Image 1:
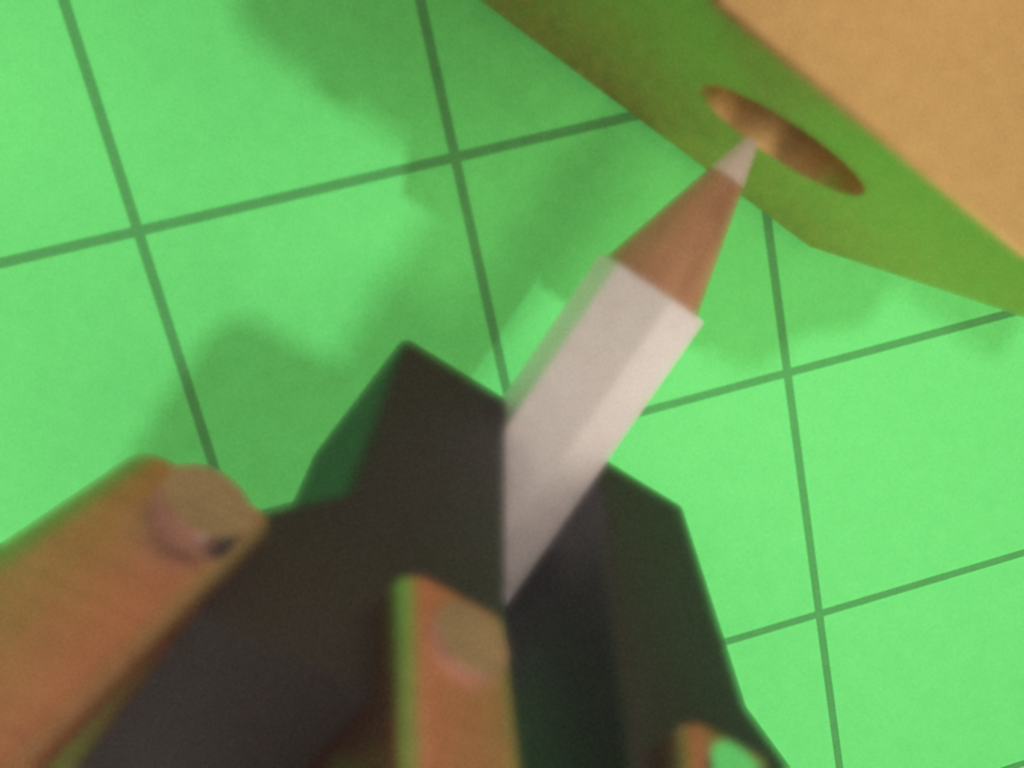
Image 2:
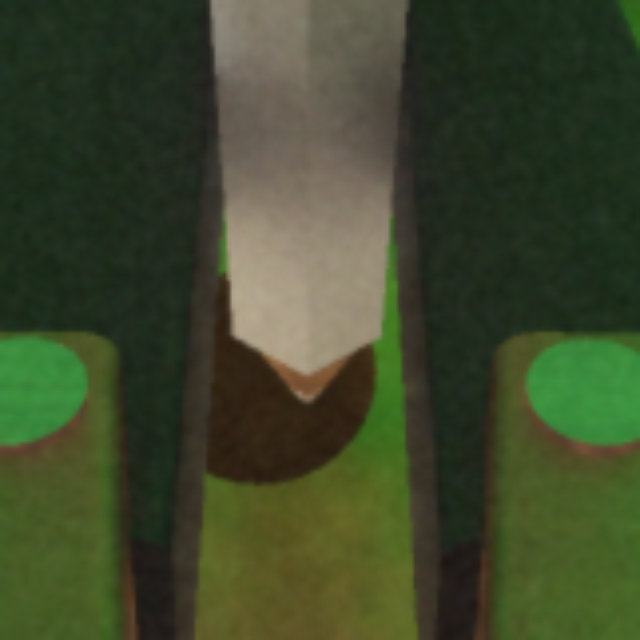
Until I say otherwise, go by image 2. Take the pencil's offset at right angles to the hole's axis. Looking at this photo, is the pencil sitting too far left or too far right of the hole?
It's sitting too far right.

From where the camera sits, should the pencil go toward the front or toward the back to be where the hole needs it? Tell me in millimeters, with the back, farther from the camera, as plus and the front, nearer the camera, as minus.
+3 mm

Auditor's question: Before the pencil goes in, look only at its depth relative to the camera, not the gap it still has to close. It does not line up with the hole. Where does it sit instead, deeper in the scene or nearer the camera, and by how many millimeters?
Nearer the camera, 3 mm

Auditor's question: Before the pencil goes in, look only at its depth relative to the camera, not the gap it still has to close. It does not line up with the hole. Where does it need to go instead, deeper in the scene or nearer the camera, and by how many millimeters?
Deeper in the scene, 3 mm
